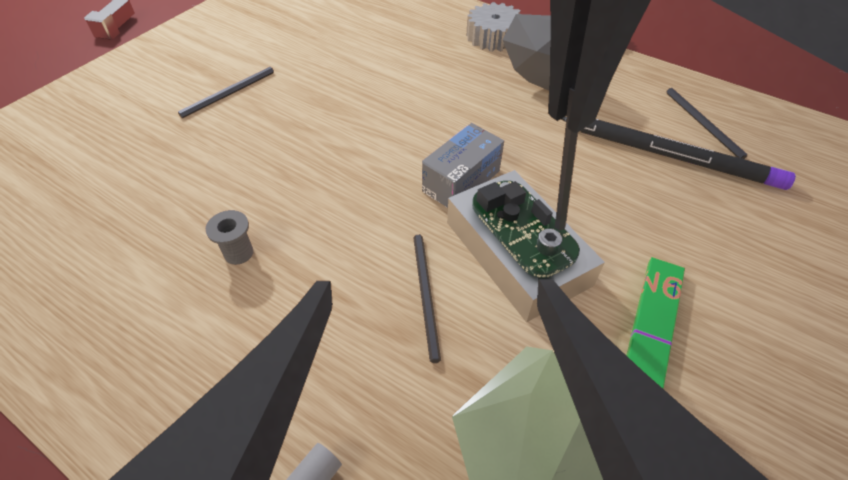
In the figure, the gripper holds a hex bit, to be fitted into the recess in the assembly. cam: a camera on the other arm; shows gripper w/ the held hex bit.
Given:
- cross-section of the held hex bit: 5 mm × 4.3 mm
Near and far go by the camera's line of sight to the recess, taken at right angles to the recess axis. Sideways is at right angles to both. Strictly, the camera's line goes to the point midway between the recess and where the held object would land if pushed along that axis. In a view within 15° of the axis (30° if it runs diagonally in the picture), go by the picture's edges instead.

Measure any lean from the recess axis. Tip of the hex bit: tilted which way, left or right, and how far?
7° to the right
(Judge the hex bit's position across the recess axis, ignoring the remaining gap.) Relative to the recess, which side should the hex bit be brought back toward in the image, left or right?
Left
